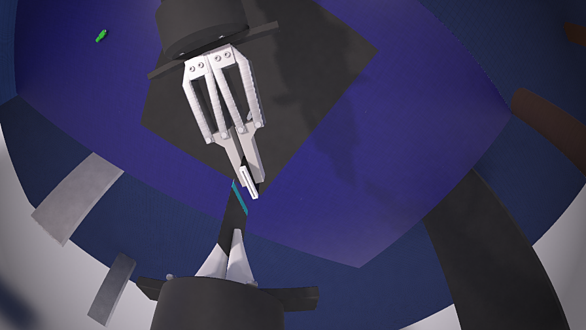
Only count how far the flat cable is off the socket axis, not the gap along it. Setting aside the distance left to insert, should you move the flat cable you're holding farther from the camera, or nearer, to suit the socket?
Farther
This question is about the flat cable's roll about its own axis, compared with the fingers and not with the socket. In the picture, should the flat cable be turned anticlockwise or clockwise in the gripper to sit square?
clockwise
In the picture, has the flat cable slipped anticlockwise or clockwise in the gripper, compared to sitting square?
anticlockwise
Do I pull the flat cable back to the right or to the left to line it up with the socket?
right
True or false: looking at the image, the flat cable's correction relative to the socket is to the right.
True
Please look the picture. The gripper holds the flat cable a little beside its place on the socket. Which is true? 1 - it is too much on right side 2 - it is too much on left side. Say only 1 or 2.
2
